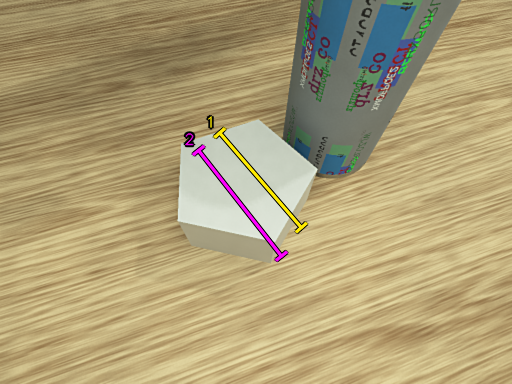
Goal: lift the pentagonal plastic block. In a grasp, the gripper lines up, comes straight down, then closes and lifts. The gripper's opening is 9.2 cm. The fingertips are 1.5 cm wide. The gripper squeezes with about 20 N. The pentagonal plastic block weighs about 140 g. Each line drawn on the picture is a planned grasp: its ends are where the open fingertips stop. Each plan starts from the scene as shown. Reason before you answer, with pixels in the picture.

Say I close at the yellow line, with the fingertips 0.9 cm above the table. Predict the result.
Open fingertips: (219, 132) and (301, 227)
Way in: clear.
The fingers overlap it by 2.8 cm from their tips.
Width at the pads: 6.4 cm
Once gripped, the pads press on it about 20° from head-on.
Weight: about 140 g
Center of mass: (243, 191), 1.7 cm horizontally from the middle of where it's gripped
The pads can hold that.
Answer: It's held firmly, and lifts cleanly.

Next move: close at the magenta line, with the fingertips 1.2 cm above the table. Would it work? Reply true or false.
Open fingertips: (198, 150) and (281, 256)
Way in: clear.
The fingers overlap it by 2.5 cm from their tips.
Width at the pads: 7.8 cm
Once gripped, the pads press on it about 5° from head-on.
Weight: about 140 g
Center of mass: (243, 191), 0.6 cm horizontally from the middle of where it's gripped
The pads can hold that.
Answer: true
